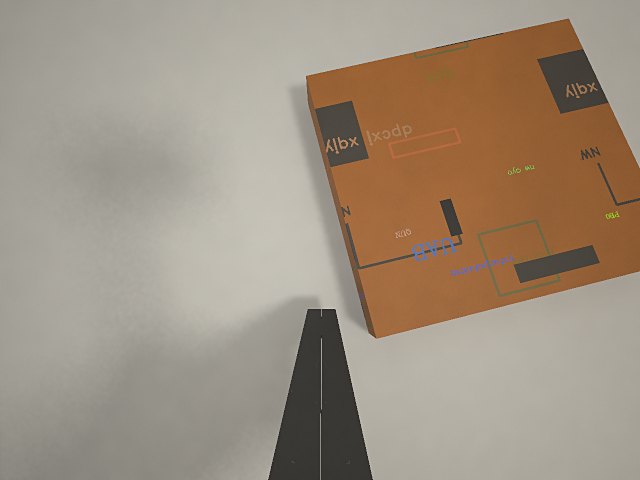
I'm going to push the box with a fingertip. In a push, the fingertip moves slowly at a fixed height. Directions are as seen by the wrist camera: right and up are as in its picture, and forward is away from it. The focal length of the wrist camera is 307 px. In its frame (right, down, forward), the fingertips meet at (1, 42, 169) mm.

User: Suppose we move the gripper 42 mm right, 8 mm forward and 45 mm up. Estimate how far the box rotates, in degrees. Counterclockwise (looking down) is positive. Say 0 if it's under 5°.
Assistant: 0

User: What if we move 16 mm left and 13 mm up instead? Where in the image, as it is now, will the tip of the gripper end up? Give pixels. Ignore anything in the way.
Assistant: (292, 291)

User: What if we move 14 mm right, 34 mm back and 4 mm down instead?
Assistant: (354, 343)

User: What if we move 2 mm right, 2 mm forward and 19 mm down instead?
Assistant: (325, 349)

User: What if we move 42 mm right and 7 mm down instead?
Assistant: (398, 329)

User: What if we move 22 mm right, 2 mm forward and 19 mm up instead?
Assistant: (360, 281)

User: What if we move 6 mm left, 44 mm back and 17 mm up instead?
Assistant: (307, 300)
